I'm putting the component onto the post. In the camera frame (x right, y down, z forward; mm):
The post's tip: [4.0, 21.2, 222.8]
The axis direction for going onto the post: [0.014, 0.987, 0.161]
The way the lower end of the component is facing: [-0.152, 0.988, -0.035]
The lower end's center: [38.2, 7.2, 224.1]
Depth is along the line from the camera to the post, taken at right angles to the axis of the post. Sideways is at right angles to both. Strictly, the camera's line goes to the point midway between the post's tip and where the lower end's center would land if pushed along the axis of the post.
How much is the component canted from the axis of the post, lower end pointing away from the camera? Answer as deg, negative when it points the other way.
-12
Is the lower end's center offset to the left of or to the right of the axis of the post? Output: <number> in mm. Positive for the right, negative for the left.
34.0
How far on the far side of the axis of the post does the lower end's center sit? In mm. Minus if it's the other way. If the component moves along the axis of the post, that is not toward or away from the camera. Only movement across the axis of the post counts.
6.7
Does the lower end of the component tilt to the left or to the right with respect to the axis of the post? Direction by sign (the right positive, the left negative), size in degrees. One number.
-8
